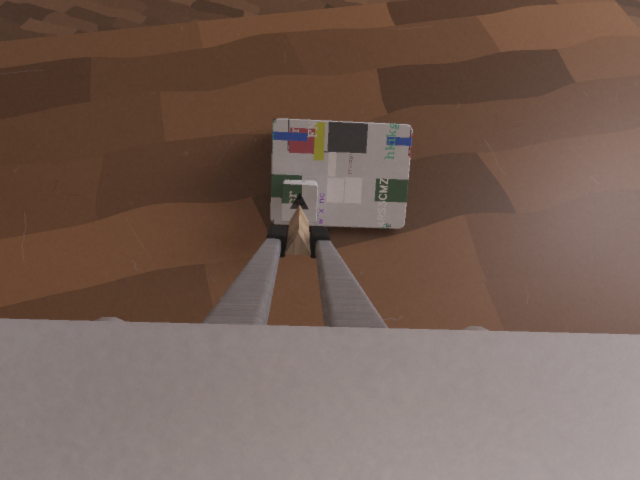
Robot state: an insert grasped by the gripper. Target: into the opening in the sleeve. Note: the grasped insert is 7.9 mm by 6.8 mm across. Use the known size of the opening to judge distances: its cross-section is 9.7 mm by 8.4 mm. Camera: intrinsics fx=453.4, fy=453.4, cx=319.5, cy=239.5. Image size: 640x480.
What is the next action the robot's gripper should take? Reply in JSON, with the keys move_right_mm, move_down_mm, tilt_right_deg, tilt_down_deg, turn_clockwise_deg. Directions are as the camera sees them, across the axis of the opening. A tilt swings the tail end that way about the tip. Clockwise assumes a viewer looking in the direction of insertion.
{"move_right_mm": -0.1, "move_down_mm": -0.3, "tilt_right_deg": 0, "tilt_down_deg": 0, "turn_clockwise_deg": 0}
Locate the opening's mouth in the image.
(299, 203)
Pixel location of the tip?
(299, 215)
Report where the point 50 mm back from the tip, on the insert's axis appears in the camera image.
(298, 241)
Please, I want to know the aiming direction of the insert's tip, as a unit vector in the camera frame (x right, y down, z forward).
[-0.04, -0.22, 0.98]
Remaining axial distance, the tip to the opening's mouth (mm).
Unclear when looking along the axis: roughly 15 to 38 mm. A look from the side would settle it.
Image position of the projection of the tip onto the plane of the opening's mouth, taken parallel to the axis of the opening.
(299, 204)
